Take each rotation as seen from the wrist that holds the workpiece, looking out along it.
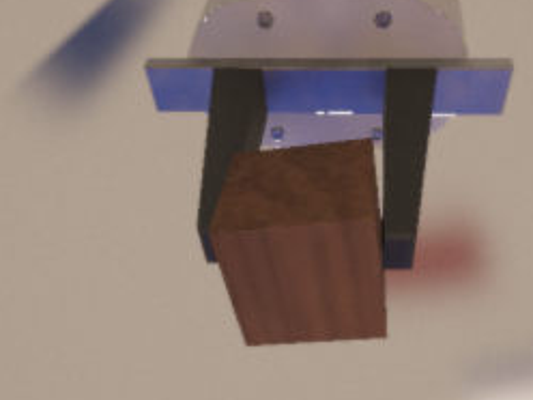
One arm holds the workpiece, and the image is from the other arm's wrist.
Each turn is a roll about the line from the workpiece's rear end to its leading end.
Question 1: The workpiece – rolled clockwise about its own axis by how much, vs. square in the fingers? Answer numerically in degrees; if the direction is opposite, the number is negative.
8
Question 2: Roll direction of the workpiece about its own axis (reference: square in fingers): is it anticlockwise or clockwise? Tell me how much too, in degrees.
8 deg clockwise
